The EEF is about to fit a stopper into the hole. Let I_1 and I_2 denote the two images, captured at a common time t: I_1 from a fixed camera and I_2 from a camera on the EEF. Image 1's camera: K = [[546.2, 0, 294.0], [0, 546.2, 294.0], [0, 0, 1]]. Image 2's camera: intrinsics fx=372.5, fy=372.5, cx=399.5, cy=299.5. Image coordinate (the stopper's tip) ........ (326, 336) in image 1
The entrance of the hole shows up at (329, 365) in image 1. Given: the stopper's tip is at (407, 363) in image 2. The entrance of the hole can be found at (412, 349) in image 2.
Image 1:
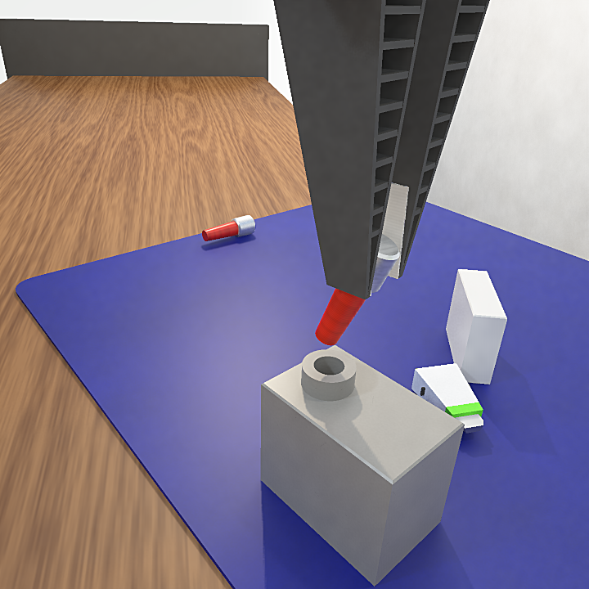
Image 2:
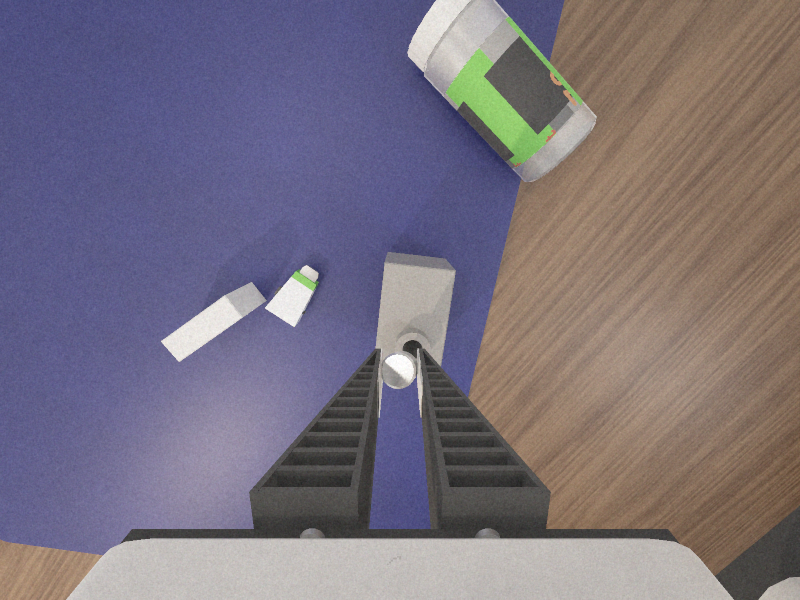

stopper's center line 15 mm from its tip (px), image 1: (343, 306)
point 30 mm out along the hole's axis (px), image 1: (334, 294)
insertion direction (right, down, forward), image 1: [-0.03, 0.87, 0.49]
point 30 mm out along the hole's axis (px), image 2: (414, 372)
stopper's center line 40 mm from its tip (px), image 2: (398, 370)
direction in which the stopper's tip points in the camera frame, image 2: [0.12, 0.10, 0.99]
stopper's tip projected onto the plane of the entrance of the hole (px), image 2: (407, 356)
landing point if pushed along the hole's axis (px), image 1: (324, 357)

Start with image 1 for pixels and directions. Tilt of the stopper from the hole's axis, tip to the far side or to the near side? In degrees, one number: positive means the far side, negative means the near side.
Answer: 6

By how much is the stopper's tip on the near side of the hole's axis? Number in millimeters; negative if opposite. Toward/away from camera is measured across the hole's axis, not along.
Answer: -5

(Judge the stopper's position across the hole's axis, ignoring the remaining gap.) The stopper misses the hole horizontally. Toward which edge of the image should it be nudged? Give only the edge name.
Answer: right

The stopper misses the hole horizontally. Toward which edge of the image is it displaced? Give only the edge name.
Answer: left

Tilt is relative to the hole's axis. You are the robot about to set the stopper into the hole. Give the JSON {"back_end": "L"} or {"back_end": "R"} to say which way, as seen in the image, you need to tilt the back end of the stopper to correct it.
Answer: {"back_end": "L"}

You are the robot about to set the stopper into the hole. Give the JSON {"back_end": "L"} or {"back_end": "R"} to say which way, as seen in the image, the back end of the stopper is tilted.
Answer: {"back_end": "R"}
